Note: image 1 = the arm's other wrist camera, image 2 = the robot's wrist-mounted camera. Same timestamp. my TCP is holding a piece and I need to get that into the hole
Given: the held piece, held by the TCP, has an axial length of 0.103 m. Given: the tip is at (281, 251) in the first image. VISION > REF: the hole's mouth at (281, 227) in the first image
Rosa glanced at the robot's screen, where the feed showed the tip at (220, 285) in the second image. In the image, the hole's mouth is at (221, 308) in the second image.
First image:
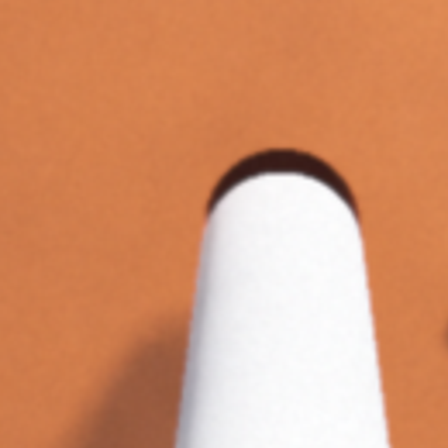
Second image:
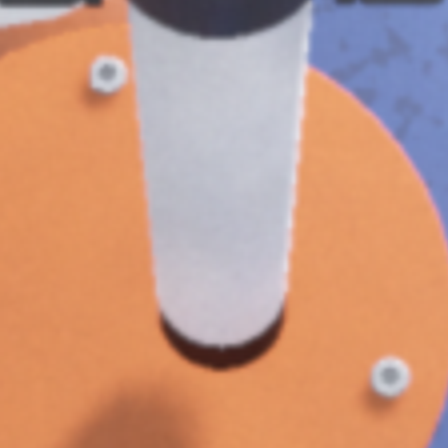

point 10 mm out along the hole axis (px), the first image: (281, 255)
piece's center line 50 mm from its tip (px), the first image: (281, 439)
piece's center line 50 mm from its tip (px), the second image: (219, 134)
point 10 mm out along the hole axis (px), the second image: (221, 285)
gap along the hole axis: 9.5 mm
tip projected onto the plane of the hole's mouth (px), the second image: (221, 307)
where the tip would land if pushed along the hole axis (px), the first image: (281, 225)
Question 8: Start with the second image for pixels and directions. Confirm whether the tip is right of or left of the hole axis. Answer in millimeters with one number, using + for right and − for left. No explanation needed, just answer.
-0.1
